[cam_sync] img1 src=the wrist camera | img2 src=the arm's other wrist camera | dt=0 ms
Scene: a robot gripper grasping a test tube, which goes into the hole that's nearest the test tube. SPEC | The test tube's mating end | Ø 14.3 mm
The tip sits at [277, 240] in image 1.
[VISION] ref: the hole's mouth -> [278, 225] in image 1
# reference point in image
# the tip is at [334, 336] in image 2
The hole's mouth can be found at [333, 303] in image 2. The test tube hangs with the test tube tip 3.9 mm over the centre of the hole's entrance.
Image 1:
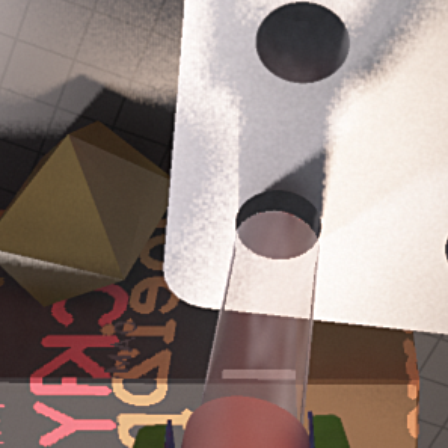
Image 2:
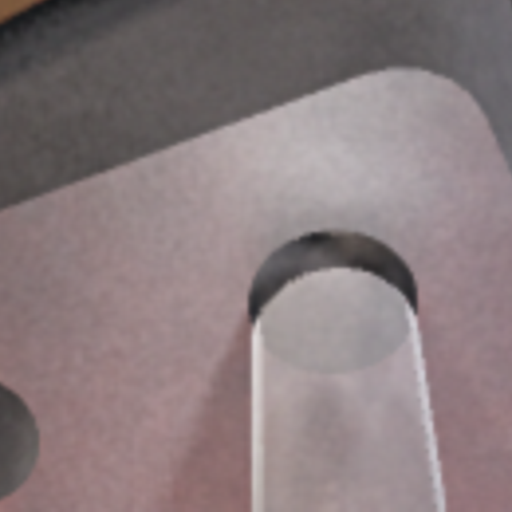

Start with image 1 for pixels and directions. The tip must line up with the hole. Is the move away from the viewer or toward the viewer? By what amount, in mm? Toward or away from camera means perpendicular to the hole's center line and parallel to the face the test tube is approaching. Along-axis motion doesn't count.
Away, 0.3 mm

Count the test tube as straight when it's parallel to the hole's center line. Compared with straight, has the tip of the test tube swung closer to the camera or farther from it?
closer

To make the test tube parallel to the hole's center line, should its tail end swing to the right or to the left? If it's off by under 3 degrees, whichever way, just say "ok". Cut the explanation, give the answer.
Right

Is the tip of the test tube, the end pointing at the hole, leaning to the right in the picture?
Yes
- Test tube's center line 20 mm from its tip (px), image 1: [262, 342]
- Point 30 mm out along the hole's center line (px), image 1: [272, 376]
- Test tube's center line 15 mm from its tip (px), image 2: [344, 455]
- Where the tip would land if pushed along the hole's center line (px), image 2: [335, 305]
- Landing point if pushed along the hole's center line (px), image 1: [278, 224]
